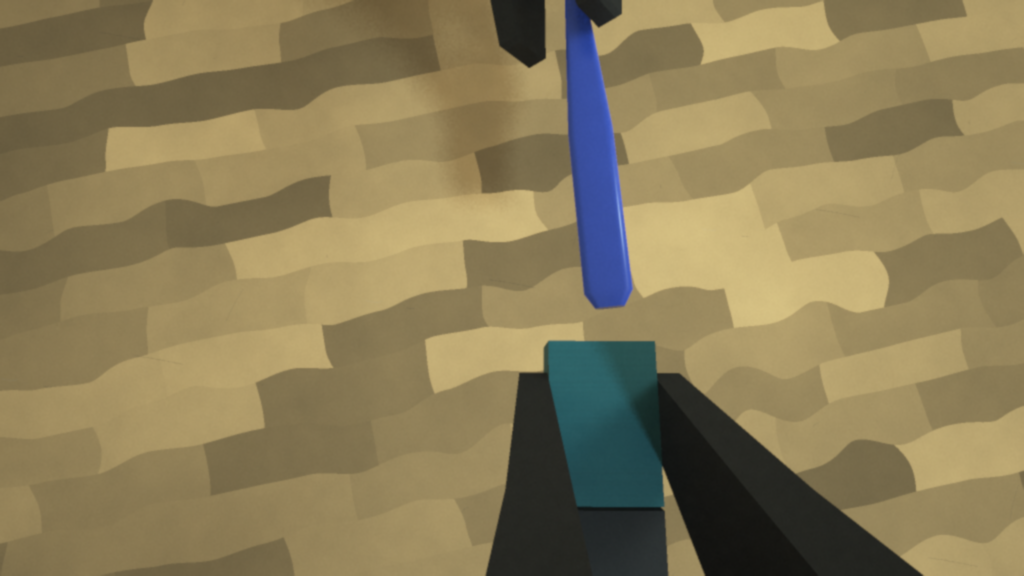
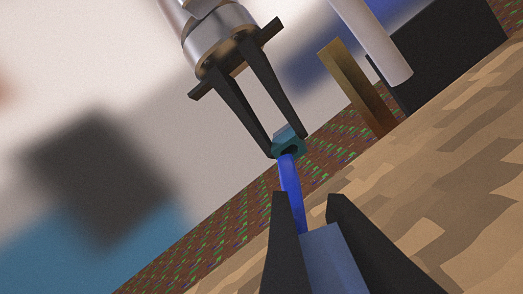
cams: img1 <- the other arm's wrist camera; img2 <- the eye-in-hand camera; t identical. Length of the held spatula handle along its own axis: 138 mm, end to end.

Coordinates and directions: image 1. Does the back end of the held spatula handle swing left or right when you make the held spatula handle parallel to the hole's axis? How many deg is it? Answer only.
right, 4.1°
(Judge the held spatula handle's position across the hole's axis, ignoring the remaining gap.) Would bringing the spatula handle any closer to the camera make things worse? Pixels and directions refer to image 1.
Yes
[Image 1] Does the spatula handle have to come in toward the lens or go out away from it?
out
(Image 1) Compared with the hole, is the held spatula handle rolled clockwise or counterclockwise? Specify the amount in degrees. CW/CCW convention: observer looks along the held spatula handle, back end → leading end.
clockwise, 15.2°
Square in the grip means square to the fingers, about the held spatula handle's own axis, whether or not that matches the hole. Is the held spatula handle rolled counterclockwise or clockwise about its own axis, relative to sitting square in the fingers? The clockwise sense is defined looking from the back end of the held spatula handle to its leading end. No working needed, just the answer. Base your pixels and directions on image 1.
counterclockwise
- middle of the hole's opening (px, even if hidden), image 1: (595, 344)
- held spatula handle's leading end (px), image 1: (609, 307)
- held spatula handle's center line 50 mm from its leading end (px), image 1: (589, 128)
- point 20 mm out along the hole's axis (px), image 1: (593, 266)
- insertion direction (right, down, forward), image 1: [0.00, 0.98, -0.21]
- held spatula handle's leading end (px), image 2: (284, 156)
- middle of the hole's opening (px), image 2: (289, 152)
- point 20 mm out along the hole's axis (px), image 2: (289, 161)
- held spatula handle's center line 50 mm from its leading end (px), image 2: (290, 184)
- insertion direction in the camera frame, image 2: [0.08, -0.32, 0.94]
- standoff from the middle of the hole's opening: 9 mm
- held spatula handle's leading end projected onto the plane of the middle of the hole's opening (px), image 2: (284, 152)
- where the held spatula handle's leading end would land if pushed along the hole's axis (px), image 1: (611, 343)
